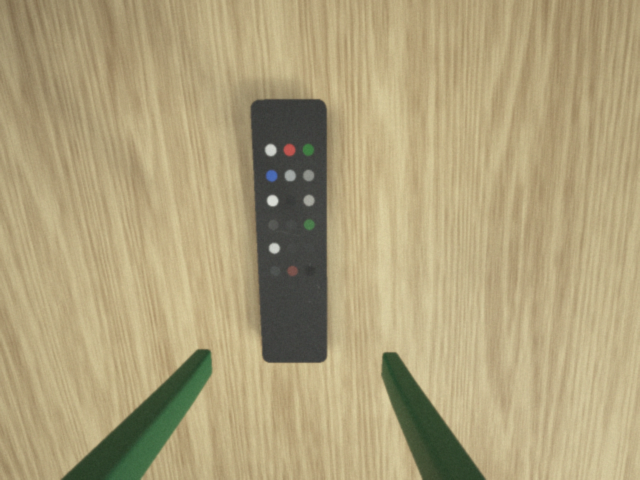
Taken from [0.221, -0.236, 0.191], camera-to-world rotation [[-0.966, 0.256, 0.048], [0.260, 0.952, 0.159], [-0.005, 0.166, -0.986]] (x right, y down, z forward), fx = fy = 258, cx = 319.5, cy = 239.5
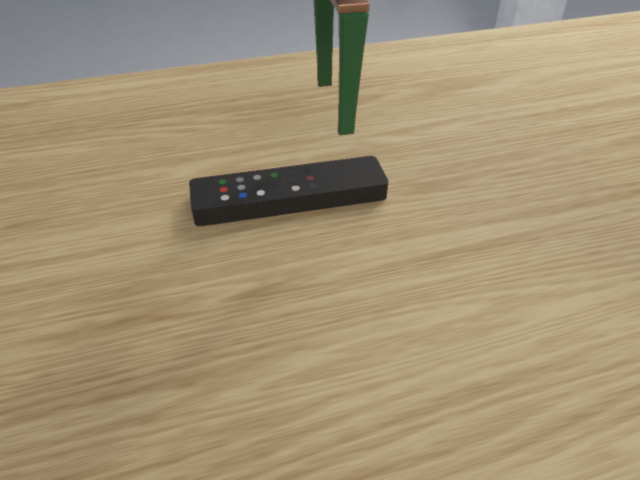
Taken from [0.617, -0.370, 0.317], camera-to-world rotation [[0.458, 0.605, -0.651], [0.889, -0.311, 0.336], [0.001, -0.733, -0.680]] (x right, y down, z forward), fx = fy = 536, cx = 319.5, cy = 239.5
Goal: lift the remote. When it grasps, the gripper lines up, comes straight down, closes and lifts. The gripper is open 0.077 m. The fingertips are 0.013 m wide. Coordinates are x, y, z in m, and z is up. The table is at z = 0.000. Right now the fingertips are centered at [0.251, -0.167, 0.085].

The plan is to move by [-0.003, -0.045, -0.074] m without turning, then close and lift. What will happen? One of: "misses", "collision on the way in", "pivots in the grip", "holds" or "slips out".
holds

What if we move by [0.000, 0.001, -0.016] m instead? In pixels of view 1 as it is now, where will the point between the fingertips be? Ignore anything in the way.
[300, 345]

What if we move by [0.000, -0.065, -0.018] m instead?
[263, 221]
